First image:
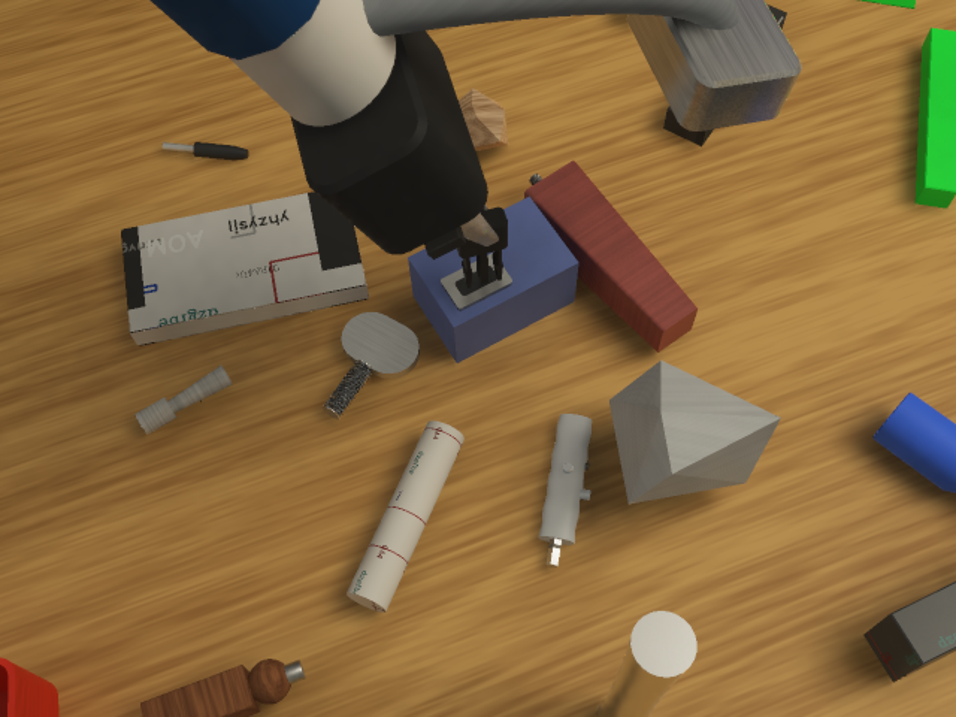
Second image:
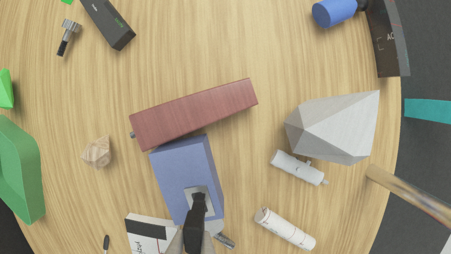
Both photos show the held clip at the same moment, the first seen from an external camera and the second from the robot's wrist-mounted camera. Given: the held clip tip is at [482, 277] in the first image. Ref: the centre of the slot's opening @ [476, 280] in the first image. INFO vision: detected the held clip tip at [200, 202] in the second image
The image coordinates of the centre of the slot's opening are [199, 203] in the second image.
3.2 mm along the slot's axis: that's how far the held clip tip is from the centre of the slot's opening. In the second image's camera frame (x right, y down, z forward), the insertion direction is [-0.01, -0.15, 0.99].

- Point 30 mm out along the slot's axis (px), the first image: [475, 243]
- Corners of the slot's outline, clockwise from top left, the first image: [453, 282], [489, 264], [499, 278], [463, 297]
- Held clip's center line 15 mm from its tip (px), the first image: [482, 259]
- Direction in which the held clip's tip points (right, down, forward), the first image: [0.03, 0.45, 0.89]
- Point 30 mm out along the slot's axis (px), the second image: [194, 226]
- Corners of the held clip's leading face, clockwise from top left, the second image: [195, 192], [205, 193], [205, 211], [196, 210]
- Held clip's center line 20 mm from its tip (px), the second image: [197, 217]
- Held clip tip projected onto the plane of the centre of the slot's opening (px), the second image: [201, 200]
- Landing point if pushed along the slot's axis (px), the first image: [482, 281]

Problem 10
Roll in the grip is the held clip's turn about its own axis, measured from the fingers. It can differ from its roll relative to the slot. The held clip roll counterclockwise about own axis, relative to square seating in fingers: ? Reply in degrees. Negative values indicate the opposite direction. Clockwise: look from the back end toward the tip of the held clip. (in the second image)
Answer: 0

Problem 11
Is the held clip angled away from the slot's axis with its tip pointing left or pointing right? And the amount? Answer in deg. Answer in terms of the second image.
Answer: 0°

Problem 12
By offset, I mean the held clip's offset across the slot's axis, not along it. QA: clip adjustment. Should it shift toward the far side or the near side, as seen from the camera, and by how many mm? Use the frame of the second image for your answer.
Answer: Far side, 2.8 mm

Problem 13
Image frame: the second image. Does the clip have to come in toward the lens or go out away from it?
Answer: out

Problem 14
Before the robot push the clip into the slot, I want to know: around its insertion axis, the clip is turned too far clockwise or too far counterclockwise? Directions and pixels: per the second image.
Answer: Too far clockwise

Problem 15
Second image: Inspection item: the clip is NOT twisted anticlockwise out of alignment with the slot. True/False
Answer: True

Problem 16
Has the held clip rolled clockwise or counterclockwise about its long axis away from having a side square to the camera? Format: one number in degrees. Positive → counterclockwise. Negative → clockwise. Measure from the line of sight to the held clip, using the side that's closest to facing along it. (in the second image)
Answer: 11
